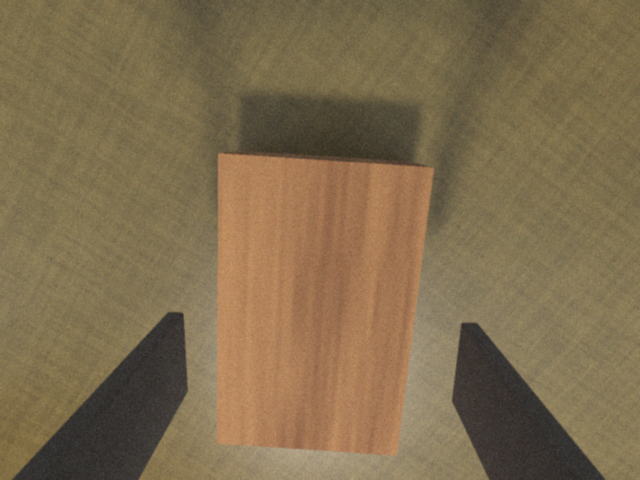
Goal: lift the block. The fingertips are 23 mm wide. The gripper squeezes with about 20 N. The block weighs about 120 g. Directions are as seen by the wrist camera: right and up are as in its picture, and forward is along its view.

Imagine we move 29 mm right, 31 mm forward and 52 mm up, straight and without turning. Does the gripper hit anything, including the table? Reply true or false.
true
